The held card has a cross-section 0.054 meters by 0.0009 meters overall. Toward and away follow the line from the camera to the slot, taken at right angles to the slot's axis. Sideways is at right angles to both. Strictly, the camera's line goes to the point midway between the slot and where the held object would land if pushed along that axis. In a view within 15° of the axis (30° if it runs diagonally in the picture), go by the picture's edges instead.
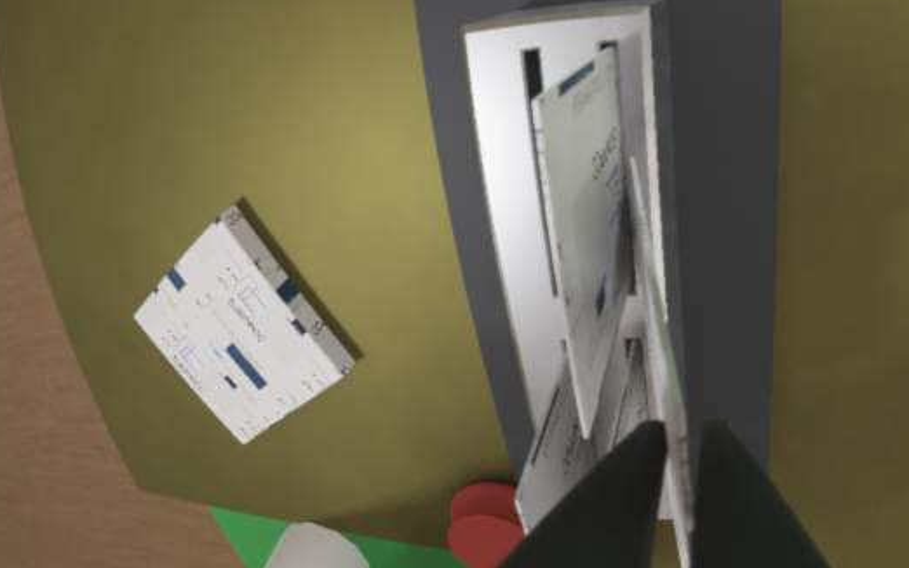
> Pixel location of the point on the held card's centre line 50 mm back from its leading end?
(664, 408)

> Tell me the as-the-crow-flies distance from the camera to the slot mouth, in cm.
14.5 cm

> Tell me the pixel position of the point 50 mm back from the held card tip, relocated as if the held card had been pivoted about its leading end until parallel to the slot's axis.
(606, 414)

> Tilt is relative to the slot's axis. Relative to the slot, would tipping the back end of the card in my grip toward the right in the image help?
No

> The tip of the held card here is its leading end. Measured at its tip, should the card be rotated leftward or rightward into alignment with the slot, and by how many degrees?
Rightward, 8.9°

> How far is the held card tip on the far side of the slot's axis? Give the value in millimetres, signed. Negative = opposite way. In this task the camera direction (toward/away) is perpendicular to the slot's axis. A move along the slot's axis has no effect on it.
10.4

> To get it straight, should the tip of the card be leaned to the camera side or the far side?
Lean it 5.8° to the camera side.

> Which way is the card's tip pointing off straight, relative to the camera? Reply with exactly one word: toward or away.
away

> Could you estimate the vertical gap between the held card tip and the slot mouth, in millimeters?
0.4 mm

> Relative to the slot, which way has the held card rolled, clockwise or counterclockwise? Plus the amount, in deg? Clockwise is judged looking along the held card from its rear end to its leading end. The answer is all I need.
Counterclockwise, 0.8 degrees

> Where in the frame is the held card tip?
(642, 274)

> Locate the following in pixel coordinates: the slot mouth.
(544, 180)

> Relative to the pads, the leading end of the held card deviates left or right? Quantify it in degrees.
Left, 10.5 degrees
